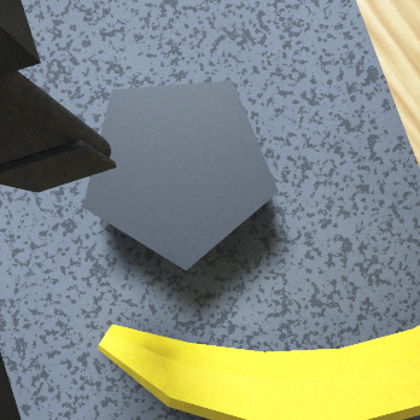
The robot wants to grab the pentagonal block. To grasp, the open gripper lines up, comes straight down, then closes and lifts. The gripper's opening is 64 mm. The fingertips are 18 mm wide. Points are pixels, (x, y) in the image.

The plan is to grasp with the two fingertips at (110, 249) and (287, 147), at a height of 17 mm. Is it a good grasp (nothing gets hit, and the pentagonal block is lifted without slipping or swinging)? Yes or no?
Yes
